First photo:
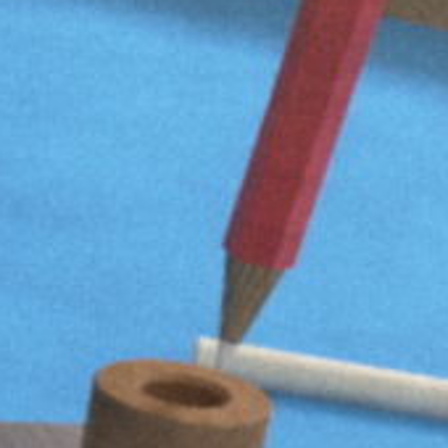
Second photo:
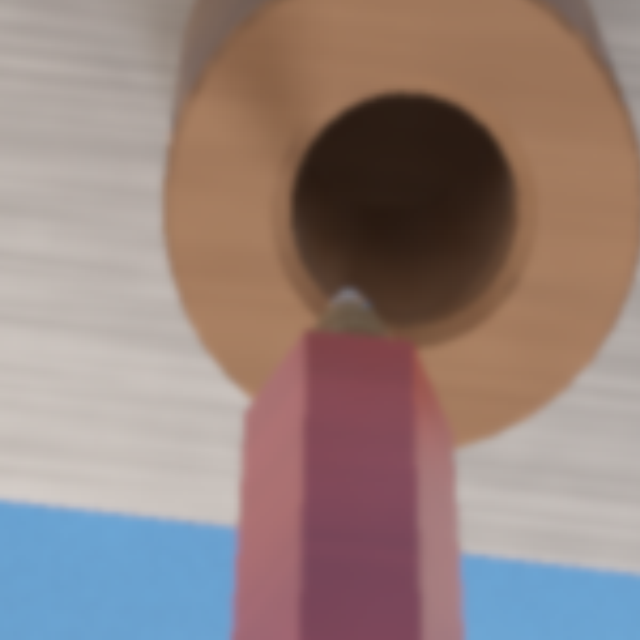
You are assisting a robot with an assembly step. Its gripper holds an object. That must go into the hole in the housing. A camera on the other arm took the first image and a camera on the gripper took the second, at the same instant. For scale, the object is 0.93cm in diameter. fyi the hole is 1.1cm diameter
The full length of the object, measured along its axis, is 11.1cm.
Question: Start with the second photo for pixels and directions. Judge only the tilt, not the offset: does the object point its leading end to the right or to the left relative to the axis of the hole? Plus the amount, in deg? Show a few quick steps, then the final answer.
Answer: Leading end at (349, 299)
30 mm back along its center line: (348, 570)
If it were straight, that would be at (358, 481)
The difference has a component of 9.7 px to the left
At about 24.57 px/mm, that's 9.7 / 24.57 = 0.4 mm
Its rear end leans asin(0.4 / 30) = 1° that way, so its leading end points to the right
Answer: 1° right

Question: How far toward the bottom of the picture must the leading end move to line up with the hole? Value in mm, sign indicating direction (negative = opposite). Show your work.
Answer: Leading end at (349, 299), hole at (404, 215)
Gap along the axis ≈ 3.8 mm
Pushed straight in, it lands at (348, 280)
Its miss has a component of 64.8 px toward the bottom of the picture
Scale that way ≈ 21.49 px/mm
Offset = 64.8 / 21.49 = 3.0 mm
Answer: -3.0

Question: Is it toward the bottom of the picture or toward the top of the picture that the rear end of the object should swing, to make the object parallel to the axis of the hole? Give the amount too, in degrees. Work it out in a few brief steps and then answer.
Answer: Leading end at (349, 299)
30 mm back along its center line: (348, 570)
If it were straight, that would be at (358, 481)
The difference has a component of 90.4 px toward the bottom of the picture
At about 24.32 px/mm, that's 90.4 / 24.32 = 3.7 mm
Its rear end leans asin(3.7 / 30) = 7° that way, so its leading end points toward the top of the picture
Answer: 7° up

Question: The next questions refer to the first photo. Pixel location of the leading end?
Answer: (219, 368)

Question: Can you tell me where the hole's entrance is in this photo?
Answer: (183, 389)

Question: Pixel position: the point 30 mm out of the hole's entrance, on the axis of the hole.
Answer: (229, 160)

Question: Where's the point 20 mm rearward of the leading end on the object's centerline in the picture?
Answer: (270, 218)

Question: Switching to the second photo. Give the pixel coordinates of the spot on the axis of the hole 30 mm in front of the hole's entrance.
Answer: (423, 381)

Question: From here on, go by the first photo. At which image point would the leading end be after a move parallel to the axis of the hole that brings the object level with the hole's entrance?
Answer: (213, 396)

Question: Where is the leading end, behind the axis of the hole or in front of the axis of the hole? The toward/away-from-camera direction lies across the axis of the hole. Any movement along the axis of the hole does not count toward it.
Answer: In front

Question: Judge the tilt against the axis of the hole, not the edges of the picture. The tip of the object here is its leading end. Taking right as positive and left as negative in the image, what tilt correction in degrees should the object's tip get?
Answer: 6°

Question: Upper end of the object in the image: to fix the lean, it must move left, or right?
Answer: left
